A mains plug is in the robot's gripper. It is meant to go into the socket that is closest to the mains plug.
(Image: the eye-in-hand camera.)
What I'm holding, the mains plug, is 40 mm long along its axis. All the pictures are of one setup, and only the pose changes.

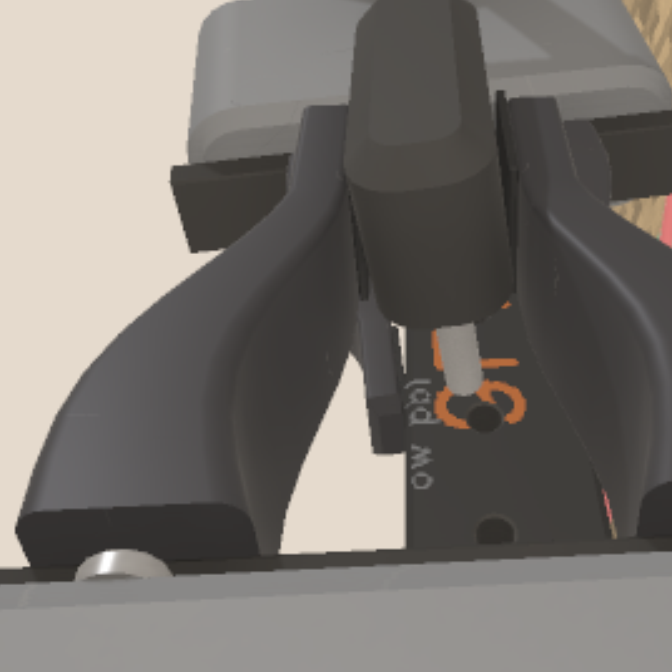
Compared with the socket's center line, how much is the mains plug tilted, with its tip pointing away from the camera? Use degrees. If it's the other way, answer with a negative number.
2
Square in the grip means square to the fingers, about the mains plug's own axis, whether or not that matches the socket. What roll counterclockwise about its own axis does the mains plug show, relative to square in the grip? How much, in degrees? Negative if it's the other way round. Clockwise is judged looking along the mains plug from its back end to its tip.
0
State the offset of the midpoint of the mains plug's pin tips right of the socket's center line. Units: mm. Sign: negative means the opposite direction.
-3.5
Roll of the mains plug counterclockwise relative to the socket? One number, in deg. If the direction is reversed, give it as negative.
0
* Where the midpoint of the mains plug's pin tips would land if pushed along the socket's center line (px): (464, 449)

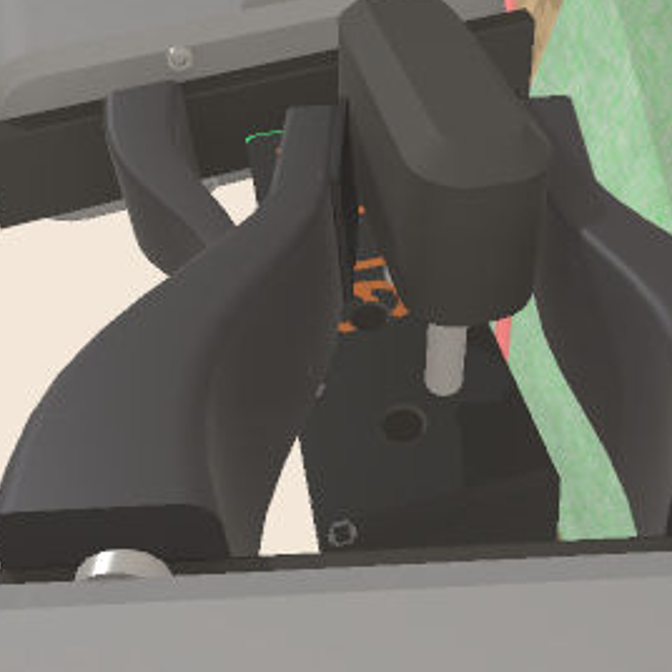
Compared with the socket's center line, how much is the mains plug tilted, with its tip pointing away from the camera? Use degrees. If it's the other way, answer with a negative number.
2
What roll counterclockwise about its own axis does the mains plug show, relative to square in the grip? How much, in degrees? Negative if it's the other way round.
16
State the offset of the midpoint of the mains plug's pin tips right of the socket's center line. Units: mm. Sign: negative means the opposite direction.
4.9
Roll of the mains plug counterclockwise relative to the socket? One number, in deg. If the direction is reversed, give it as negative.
2
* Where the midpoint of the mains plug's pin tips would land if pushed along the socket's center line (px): (421, 345)

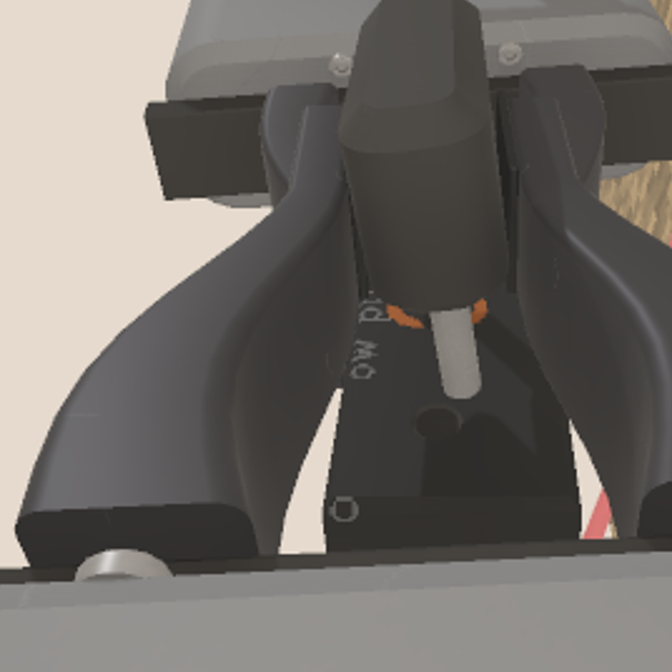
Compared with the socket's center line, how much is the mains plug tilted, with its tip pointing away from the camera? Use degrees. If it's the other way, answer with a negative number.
0
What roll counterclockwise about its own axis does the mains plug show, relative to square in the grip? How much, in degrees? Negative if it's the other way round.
-2
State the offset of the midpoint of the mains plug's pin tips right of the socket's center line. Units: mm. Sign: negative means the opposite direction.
2.9
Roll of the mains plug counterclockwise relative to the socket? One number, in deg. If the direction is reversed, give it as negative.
1
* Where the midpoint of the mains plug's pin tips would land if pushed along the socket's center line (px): (461, 352)

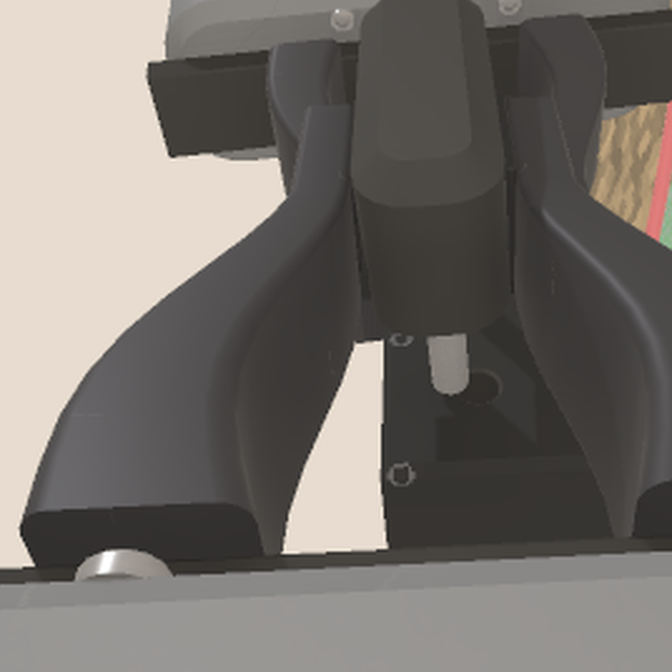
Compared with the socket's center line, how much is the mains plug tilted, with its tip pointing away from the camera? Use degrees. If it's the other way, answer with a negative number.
4
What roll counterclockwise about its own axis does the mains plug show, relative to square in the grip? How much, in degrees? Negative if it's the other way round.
0
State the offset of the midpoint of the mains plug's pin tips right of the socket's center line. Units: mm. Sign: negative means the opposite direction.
-3.3
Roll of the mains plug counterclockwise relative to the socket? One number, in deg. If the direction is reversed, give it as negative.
0
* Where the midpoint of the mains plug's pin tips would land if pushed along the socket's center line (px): (448, 332)
